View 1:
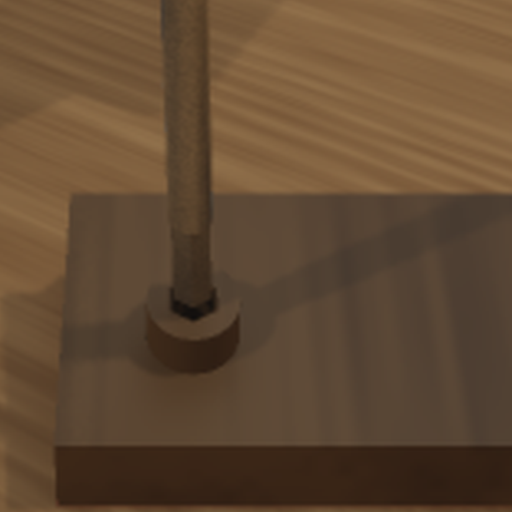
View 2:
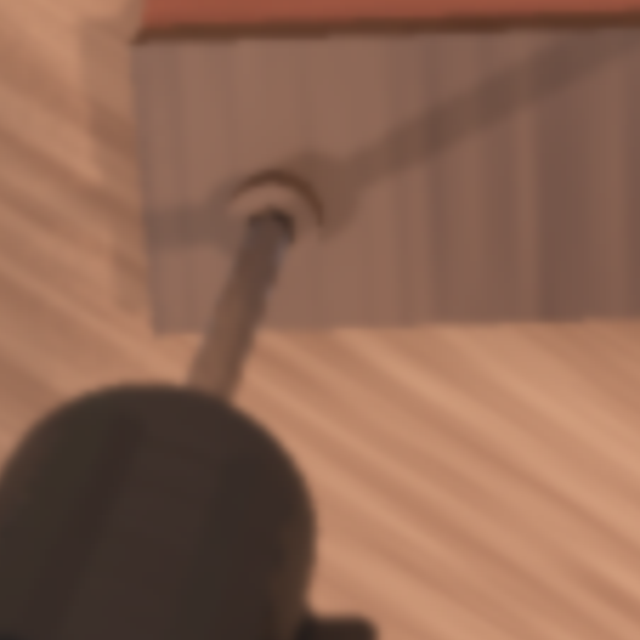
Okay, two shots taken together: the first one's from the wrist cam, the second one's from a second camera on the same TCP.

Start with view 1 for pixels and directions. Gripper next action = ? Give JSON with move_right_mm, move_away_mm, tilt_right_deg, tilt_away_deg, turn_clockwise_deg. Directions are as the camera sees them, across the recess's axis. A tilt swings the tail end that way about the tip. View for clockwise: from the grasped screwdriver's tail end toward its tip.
{"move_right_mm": 0.1, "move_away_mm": 0.1, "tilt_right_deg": 1, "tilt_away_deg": 0, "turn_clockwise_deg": 0}
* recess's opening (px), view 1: [193, 299]
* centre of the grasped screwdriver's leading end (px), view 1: [192, 290]
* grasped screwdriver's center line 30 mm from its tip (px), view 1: [186, 54]
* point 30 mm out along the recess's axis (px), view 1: [195, 63]
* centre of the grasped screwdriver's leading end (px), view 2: [268, 235]
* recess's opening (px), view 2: [270, 230]
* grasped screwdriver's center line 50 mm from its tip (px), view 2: [182, 461]
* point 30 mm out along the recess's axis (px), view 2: [235, 346]
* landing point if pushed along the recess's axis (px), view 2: [269, 231]
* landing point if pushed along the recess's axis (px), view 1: [192, 300]
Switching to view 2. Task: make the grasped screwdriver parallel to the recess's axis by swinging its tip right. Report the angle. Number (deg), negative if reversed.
-1
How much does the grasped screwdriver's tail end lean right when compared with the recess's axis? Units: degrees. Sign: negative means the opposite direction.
-1
